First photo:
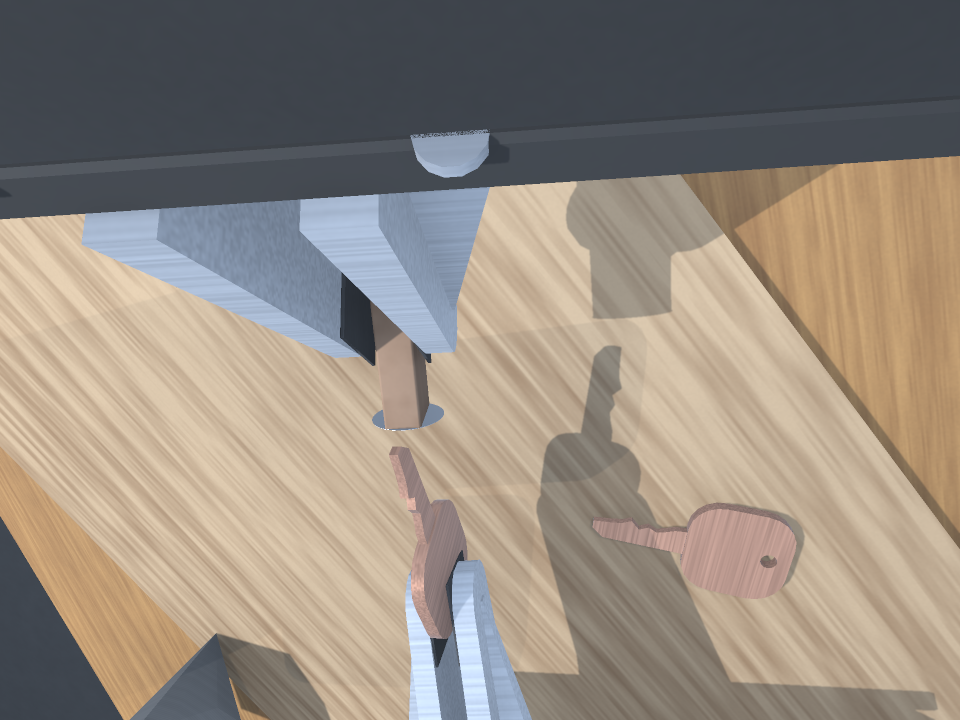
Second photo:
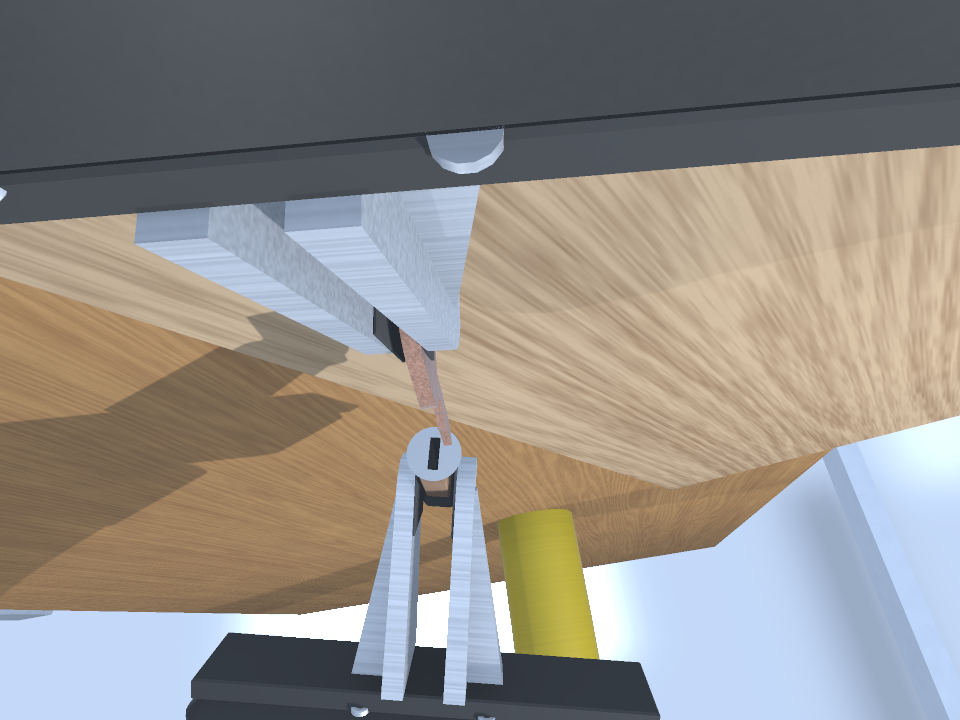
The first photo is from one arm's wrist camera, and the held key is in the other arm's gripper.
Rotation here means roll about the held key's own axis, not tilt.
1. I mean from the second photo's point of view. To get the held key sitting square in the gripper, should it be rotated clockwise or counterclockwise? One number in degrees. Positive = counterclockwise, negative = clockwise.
-7
